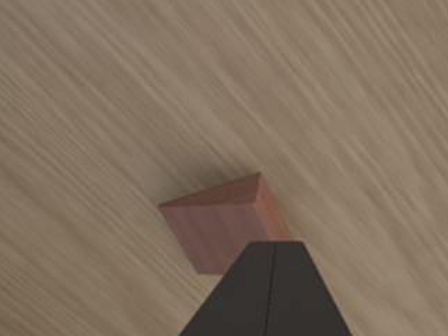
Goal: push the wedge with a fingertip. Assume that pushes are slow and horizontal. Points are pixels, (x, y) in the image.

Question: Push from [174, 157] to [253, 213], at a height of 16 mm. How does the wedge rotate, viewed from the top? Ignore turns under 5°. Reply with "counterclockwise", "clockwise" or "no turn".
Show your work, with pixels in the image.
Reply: In the image, it goes mostly right.
The center of mass is at [239, 230]. Projected to the push's height, it's at [237, 239].
The push's line passes above the center of mass.
Pushing right, above the center of mass, turns it clockwise.
Answer: clockwise
